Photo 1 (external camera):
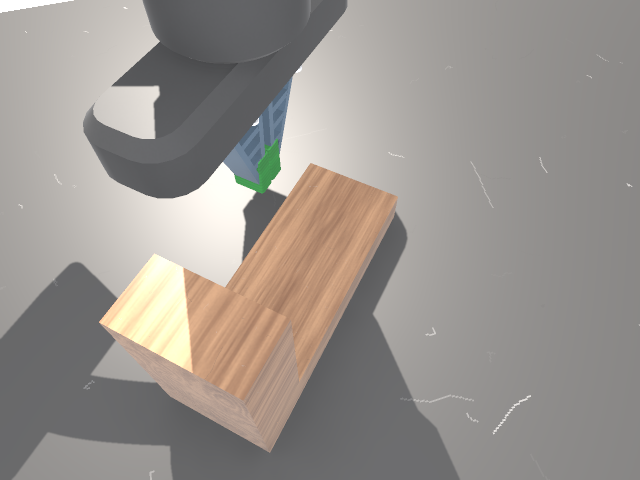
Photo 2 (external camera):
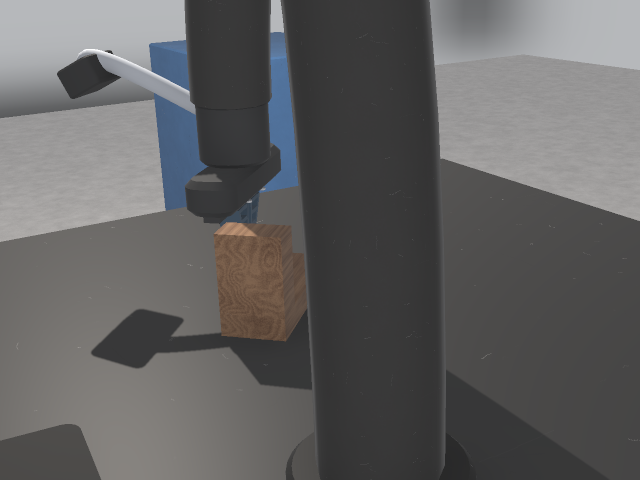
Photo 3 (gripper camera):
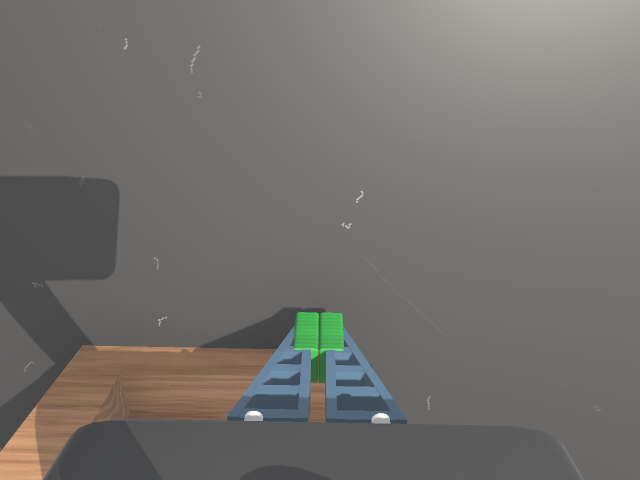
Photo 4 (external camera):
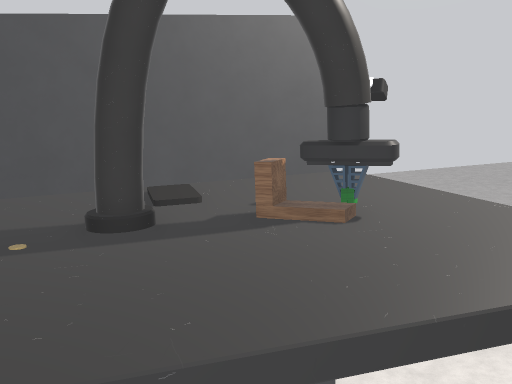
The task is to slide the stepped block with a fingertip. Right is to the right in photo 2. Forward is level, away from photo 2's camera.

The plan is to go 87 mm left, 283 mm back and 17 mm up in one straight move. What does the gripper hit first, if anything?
Nothing
